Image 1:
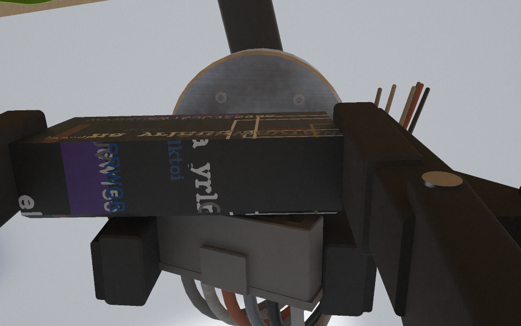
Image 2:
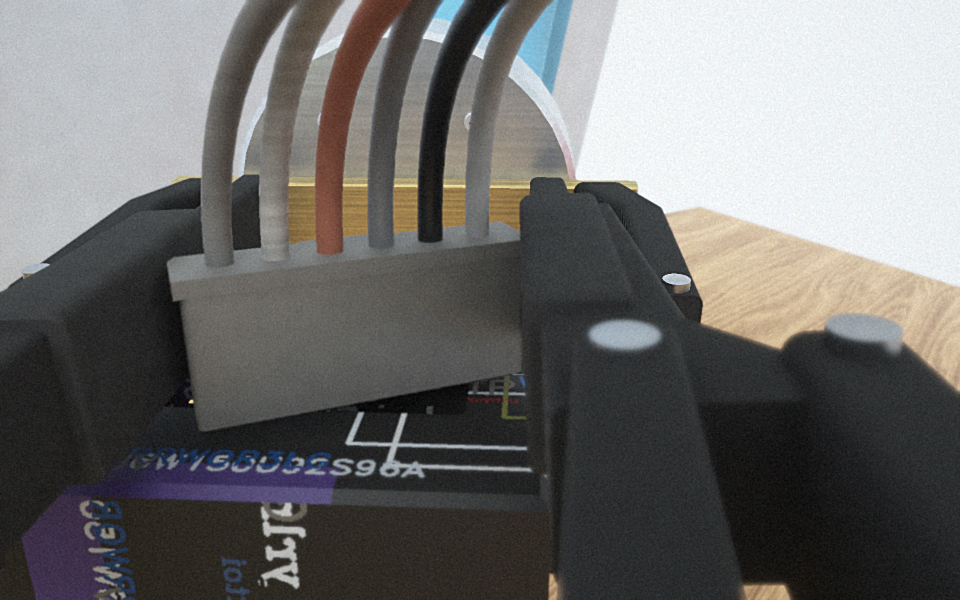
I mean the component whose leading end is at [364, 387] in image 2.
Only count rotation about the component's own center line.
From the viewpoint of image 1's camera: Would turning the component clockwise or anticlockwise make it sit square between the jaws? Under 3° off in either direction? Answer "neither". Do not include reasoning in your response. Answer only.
anticlockwise
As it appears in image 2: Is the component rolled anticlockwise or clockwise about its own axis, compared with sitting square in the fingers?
anticlockwise
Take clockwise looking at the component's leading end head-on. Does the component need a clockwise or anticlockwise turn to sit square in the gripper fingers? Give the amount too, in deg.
25.3° anticlockwise
